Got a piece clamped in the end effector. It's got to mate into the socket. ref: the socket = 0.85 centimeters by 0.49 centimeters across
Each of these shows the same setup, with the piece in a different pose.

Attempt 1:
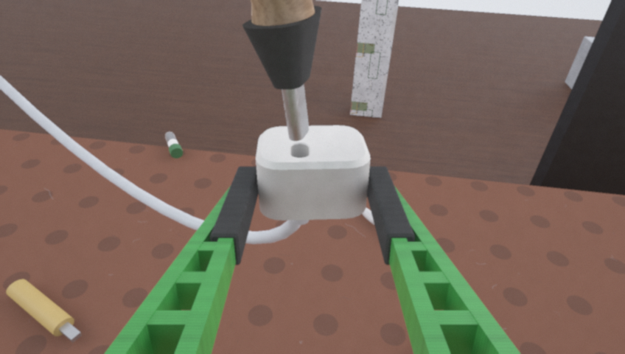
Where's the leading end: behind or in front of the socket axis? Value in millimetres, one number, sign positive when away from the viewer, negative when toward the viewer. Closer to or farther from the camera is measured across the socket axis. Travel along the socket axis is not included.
-3.7

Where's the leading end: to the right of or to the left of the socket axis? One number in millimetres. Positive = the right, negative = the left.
-0.1

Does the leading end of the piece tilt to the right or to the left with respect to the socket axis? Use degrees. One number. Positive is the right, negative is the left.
+6

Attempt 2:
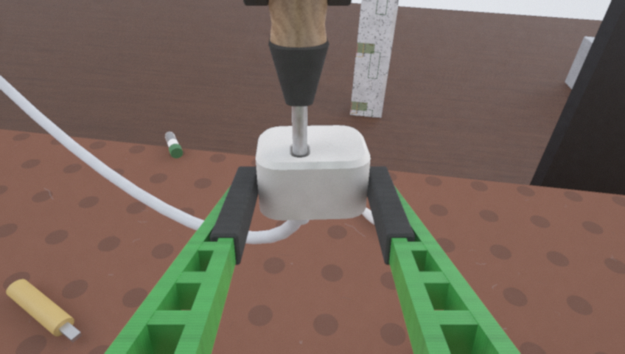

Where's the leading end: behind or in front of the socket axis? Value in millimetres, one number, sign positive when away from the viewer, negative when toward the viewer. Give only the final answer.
0.0

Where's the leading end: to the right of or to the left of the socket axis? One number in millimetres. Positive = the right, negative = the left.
0.0

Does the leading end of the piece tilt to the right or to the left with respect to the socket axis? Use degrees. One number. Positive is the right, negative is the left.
0
